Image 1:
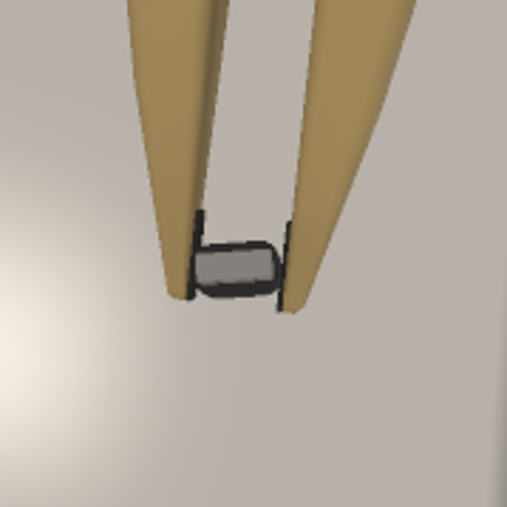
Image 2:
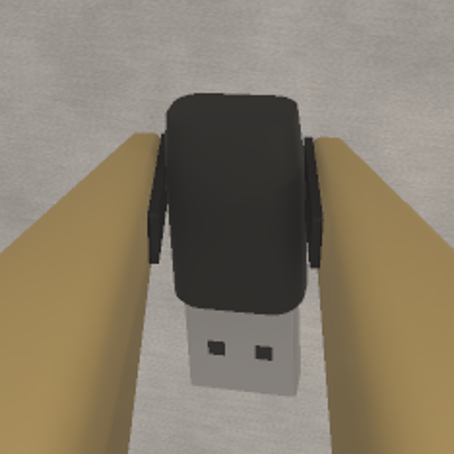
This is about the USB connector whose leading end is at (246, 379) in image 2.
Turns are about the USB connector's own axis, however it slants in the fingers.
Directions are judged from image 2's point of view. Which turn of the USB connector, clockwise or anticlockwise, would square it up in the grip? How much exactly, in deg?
anticlockwise, 11°

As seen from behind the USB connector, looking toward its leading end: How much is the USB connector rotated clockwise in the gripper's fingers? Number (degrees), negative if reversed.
11

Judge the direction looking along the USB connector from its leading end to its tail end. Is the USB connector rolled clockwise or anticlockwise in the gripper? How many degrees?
anticlockwise, 11°

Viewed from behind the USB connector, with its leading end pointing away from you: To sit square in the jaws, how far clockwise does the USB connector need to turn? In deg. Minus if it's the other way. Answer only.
-11
